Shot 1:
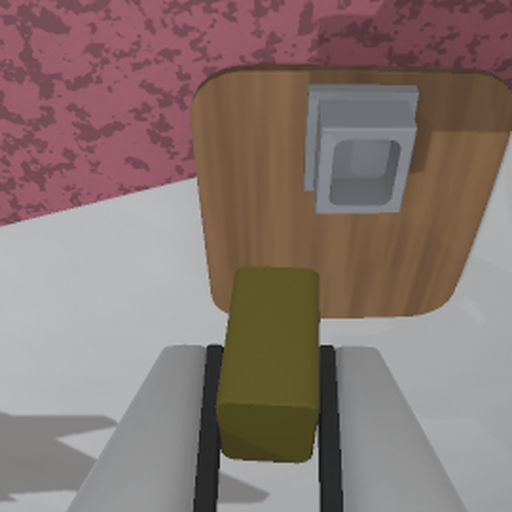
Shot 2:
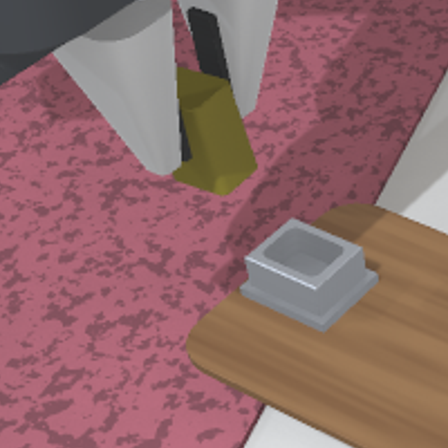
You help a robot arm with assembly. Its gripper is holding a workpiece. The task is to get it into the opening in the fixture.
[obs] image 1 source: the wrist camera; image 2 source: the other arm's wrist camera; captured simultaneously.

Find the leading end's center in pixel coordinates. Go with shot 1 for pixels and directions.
(276, 303)
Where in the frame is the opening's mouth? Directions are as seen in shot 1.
(364, 174)
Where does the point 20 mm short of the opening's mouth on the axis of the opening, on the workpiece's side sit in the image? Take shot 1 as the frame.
(377, 249)
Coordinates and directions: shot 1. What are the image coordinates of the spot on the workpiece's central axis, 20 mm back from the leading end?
(268, 416)
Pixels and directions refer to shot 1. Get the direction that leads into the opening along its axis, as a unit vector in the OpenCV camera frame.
[0.03, -0.67, 0.75]
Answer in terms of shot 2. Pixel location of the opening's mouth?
(303, 251)
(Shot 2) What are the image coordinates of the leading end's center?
(216, 173)
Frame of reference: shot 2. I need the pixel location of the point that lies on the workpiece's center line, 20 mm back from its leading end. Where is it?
(189, 99)
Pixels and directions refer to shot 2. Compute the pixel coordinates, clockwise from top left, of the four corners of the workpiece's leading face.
(171, 180), (207, 149), (262, 166), (225, 198)
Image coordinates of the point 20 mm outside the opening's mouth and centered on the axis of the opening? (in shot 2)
(291, 187)
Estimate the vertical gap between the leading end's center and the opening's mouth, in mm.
34.4 mm
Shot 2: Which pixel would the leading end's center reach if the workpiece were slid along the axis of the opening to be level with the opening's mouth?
(243, 286)
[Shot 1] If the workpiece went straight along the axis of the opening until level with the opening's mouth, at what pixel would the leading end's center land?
(275, 158)
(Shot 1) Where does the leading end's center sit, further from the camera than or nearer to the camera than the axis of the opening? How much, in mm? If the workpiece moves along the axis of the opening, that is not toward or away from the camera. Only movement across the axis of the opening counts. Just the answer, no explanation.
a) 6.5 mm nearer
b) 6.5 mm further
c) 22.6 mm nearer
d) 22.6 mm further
a
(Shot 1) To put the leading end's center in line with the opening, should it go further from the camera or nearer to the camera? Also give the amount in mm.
Further, 6.5 mm
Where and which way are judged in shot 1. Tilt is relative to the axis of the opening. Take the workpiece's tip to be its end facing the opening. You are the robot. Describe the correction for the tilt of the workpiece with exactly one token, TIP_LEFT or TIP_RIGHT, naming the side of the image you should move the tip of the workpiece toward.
TIP_LEFT
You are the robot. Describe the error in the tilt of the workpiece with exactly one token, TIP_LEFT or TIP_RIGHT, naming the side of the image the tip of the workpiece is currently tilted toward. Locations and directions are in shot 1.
TIP_RIGHT
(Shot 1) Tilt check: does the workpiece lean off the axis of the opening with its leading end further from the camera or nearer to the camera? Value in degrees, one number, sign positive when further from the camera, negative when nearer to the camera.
+6
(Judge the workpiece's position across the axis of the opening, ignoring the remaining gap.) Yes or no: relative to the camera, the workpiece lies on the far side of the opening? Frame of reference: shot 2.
No
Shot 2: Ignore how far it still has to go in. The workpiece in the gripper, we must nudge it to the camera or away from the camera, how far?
Away from the camera, 8.9 mm.
